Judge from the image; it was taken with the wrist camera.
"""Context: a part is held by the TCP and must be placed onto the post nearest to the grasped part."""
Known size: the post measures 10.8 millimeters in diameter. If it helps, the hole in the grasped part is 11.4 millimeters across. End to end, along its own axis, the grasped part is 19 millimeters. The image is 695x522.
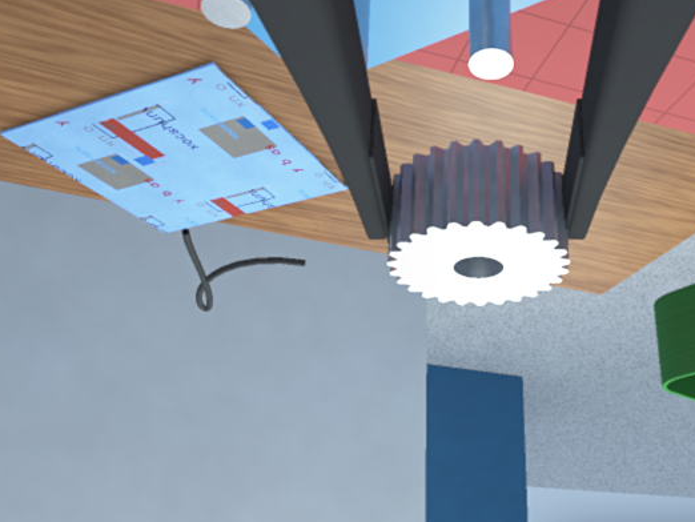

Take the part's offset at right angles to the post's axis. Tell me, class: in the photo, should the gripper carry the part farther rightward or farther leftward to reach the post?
It should carry it farther rightward.
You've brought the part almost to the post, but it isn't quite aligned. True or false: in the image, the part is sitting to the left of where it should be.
True
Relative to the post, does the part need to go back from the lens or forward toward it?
Back from the lens, 3.3 mm.
